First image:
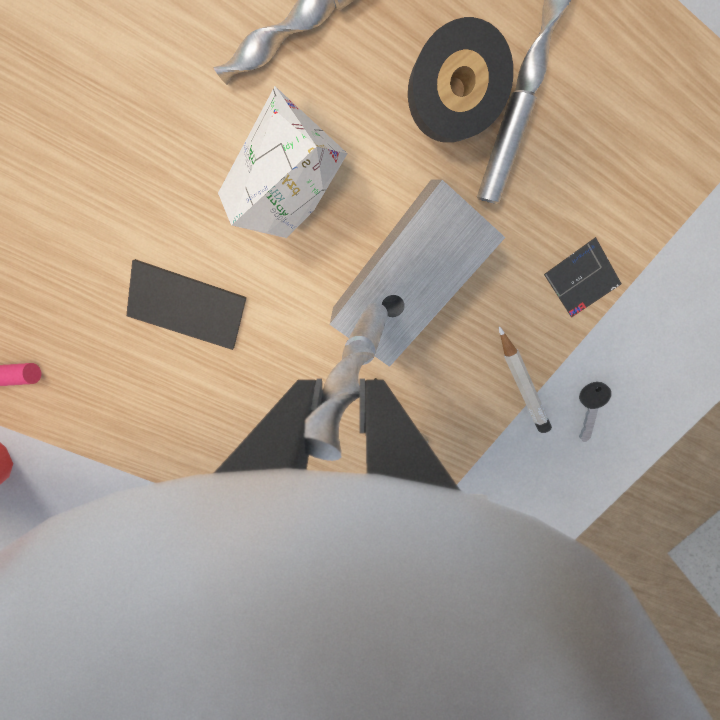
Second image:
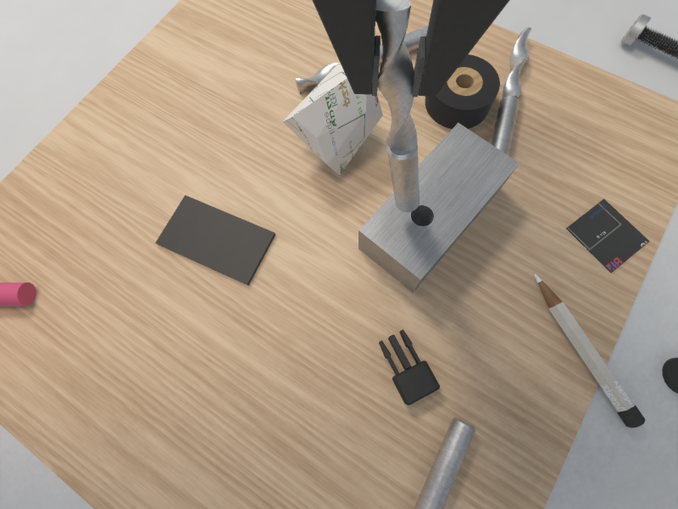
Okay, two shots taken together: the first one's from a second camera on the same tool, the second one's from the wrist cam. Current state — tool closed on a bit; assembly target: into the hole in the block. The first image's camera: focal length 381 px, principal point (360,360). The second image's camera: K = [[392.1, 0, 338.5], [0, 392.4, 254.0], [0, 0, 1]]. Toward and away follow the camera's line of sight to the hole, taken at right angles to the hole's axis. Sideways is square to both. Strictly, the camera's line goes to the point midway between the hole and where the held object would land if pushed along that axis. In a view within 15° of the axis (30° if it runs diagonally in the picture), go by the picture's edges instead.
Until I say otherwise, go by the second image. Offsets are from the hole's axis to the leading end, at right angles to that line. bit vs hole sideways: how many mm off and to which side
9.4 mm, left

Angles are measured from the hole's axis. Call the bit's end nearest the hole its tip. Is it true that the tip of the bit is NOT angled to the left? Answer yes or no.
yes

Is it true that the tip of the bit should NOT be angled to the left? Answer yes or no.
no
